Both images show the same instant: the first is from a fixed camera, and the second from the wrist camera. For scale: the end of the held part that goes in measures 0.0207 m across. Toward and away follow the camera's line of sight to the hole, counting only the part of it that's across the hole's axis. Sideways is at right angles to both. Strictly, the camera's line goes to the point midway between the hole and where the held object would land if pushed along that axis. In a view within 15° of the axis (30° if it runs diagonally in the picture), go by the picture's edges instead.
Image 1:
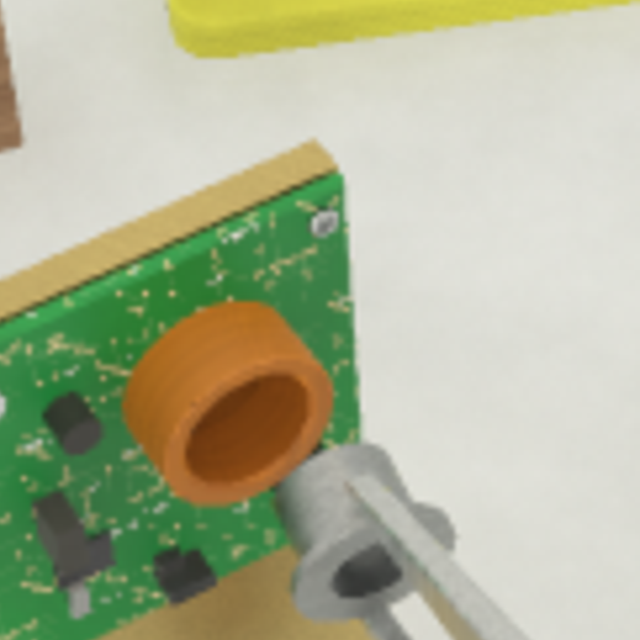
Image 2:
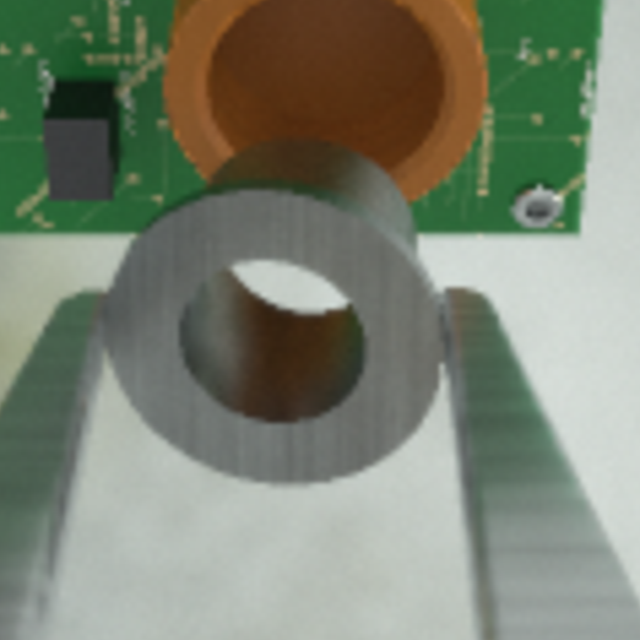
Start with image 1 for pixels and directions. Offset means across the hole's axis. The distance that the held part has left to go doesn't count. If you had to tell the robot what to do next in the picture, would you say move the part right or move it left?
I'd say move it left.
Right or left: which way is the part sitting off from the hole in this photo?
right
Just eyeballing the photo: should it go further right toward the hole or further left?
It should go further left.
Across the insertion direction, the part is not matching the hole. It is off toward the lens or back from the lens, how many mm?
Back from the lens, 4.1 mm.
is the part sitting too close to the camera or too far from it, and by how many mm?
too far from the camera, 4.1 mm
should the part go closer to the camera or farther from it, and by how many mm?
closer to the camera, 4.1 mm
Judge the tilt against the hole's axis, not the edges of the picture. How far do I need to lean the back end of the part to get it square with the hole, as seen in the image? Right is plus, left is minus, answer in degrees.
10°
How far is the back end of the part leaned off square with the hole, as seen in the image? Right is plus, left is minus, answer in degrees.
-10°
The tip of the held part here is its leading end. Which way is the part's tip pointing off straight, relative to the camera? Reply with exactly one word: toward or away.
toward
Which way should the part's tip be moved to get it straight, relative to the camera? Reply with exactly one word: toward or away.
away
